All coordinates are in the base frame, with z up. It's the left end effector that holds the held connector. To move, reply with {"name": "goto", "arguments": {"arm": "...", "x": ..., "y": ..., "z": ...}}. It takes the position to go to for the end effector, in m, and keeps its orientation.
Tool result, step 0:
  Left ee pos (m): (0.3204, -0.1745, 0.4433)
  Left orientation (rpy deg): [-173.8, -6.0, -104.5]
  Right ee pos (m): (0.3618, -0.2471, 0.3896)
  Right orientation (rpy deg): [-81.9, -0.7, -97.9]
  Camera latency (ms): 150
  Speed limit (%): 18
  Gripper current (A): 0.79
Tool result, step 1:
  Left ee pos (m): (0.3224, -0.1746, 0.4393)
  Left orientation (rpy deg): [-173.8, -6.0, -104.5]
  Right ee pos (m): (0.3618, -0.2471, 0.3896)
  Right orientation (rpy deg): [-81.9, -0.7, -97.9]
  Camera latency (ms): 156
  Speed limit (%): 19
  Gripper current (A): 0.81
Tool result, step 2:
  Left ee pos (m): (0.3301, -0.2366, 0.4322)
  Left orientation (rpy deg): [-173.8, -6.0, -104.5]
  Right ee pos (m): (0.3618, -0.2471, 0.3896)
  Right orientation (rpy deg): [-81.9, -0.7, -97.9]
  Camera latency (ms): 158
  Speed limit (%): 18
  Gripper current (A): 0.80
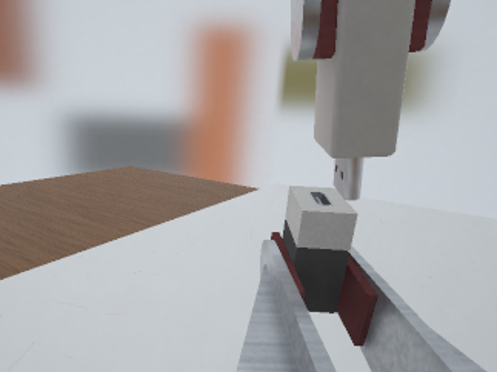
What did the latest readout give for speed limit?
18%
